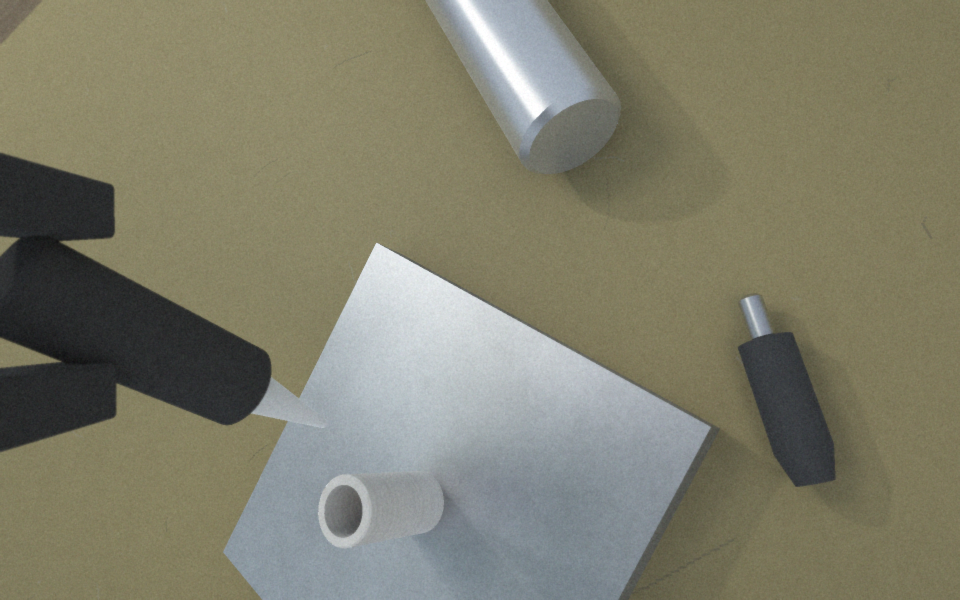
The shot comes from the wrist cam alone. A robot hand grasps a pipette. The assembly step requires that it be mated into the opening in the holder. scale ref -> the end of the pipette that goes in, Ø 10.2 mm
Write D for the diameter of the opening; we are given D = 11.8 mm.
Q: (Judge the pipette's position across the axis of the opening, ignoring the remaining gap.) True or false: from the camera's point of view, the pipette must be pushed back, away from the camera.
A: False
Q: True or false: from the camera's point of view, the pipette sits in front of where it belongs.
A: False
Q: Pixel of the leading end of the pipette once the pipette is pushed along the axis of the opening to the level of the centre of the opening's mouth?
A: (329, 424)
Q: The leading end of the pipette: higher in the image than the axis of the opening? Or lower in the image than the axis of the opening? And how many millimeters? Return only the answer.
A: higher, 20 mm
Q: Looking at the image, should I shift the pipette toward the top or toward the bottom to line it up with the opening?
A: Shift it toward the bottom of the image.
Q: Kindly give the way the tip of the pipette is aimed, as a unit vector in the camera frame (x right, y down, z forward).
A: [0.52, 0.47, 0.72]
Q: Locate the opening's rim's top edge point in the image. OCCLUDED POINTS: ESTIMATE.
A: (343, 484)
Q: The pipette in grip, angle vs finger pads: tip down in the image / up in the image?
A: down
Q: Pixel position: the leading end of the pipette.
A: (324, 424)
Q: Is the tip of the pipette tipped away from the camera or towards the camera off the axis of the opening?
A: towards
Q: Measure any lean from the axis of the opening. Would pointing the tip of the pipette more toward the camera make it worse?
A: Yes
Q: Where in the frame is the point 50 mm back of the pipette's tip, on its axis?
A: (136, 337)
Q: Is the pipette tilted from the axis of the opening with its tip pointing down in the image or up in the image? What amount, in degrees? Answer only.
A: down, 17°
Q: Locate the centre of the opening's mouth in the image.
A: (343, 511)
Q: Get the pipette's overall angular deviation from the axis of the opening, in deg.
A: 17°
